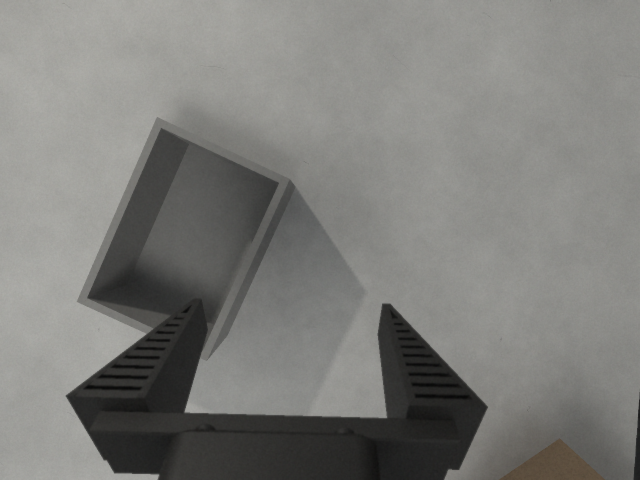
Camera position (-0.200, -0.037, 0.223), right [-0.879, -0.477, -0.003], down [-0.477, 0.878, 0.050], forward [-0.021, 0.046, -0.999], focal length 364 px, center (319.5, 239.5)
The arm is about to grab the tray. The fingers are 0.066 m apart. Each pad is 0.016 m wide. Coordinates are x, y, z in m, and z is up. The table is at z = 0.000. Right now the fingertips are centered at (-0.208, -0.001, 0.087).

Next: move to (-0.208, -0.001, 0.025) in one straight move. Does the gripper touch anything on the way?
Yes.
